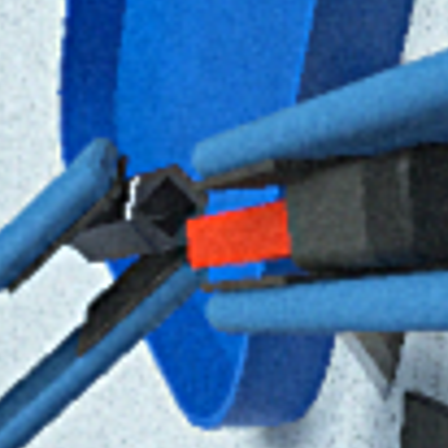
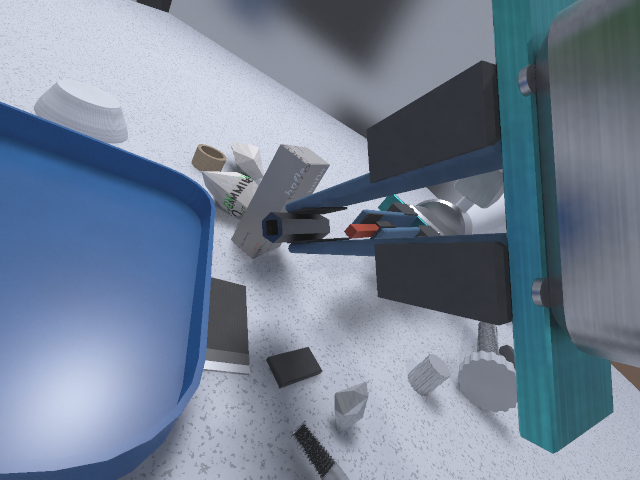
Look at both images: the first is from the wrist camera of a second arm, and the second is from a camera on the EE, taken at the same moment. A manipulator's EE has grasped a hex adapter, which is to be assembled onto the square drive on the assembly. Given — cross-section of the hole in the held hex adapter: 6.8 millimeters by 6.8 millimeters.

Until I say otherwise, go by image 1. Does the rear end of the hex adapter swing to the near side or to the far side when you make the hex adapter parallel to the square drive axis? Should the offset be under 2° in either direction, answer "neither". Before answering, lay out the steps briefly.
Leading end at [168, 207]
30 mm back along its center line: [110, 222]
If it were straight, that would be at [110, 222]
The difference has a component of 0.0 px to the far side
At about 5.78 px/mm, that's 0.0 / 5.78 = 0.0 mm
Its rear end leans asin(0.0 / 30) = 0° that way
Answer: neither
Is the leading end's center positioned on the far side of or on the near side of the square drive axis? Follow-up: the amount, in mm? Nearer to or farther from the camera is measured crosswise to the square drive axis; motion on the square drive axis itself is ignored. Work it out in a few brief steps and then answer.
Image 1: leading end at [168, 207], square drive at [211, 243]
Image 2: leading end at [320, 226], square drive at [350, 231]
Let g be the gap along the axis, d the offset away from image 1's camera, and s the offset downward in image 1
s ≈ -6.1 mm
In image 1 it looks 5.2 mm out along the axis: 0.36 g - 0.93 d - 0.05 s = 5.2
In image 2 it looks 15.7 mm out along the axis: 0.48 g + 0.71 d - 0.52 s = 15.7
Solving: g = 21.5 mm, d = 3.1 mm
Answer: Far side, 3.1 mm
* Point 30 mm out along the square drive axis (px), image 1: [141, 255]
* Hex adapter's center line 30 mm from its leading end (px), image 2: [283, 227]
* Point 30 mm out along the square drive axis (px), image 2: [321, 232]
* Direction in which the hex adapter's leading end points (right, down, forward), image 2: [0.56, -0.04, 0.82]
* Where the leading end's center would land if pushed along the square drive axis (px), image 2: [341, 226]
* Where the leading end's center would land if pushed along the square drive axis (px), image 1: [222, 193]
